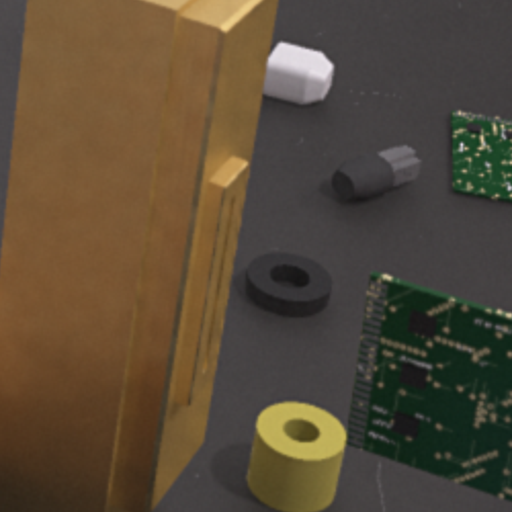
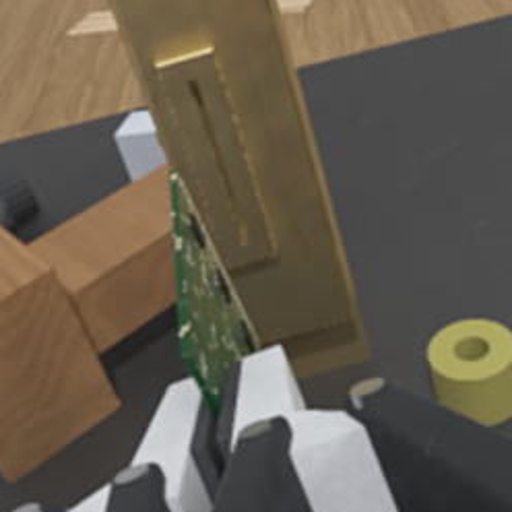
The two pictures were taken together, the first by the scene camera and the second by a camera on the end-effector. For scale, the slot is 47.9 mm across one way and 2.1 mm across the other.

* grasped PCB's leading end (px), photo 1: (358, 359)
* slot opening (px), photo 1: (218, 286)
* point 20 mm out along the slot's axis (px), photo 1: (300, 316)
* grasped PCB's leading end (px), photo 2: (216, 261)
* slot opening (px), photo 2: (220, 167)
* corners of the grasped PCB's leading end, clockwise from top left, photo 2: (169, 172), (177, 170), (257, 339), (251, 341)
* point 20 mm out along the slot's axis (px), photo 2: (226, 208)
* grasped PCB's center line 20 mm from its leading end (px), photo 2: (223, 315)
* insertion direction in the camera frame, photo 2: [-0.12, -0.53, 0.84]
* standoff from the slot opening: 35.7 mm
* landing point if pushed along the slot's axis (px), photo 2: (207, 180)
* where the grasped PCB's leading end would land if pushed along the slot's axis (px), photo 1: (209, 304)
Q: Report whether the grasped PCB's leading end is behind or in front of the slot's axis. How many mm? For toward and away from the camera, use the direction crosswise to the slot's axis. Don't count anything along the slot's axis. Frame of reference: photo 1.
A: 2.1 mm in front
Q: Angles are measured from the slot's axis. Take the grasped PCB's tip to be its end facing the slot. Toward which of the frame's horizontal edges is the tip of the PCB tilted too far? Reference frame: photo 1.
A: Toward the bottom edge
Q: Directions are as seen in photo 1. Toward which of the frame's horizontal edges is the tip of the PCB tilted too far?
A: Toward the bottom edge
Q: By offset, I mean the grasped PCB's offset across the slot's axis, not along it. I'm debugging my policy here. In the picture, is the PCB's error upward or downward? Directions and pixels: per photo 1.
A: Downward
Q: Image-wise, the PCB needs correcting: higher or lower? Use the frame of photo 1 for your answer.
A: Higher
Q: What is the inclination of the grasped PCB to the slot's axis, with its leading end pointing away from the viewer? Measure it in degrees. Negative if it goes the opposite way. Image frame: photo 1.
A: 0
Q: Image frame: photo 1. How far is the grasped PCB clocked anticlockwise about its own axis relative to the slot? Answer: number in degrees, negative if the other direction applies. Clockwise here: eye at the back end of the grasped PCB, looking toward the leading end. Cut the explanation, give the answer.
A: 5
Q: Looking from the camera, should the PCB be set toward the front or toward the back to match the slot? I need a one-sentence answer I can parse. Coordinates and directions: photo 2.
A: It should be set toward the front.
